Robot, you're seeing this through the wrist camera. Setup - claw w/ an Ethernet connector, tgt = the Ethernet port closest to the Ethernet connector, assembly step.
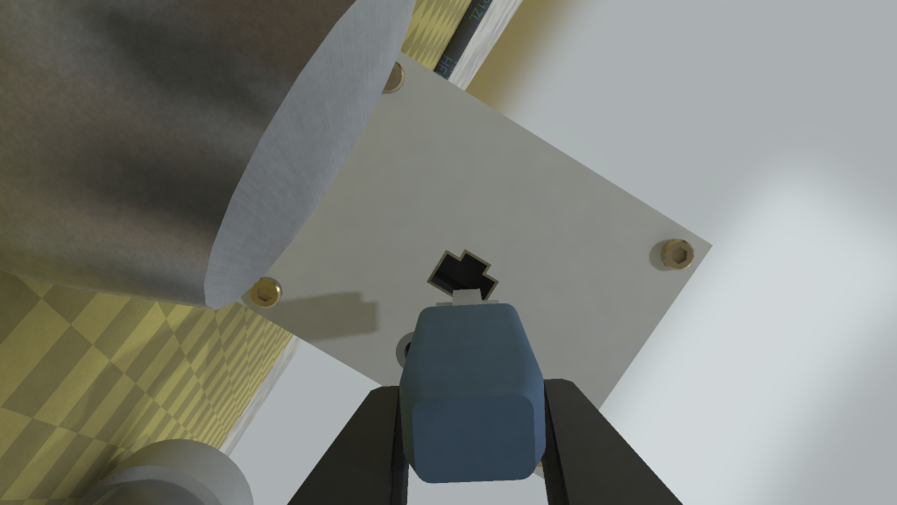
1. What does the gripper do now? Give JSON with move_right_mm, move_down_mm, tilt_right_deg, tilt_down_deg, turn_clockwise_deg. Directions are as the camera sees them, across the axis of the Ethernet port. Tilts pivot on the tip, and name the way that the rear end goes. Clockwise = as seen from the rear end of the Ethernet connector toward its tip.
{"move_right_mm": -1.0, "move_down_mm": -3.4, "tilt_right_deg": 0, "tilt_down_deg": 2, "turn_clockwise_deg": 34}

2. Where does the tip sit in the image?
(467, 318)

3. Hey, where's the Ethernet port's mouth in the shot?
(462, 281)

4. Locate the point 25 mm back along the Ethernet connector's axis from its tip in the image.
(469, 358)

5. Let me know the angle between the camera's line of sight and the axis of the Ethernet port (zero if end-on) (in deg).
13 deg

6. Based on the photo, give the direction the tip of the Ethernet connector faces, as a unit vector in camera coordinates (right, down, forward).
[0.02, -0.13, 0.99]

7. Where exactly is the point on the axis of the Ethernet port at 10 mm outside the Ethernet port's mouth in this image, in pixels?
(462, 292)

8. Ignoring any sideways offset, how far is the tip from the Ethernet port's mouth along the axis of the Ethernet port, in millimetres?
Can't tell exactly when looking along the axis: probably 7 to 21 mm. A look from the side would help.

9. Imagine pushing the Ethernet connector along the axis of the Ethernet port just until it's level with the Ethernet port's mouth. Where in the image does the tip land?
(467, 297)
